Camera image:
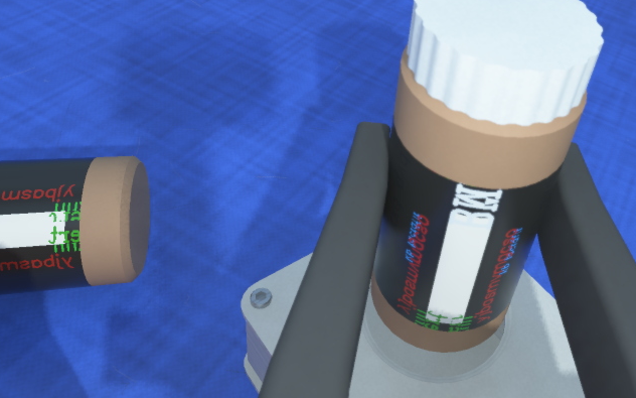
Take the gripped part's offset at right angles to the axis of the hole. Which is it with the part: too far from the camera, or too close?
Too far from the camera, 1.1 mm.
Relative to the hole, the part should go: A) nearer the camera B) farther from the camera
A
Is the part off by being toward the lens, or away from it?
Away from the lens, 1.1 mm.
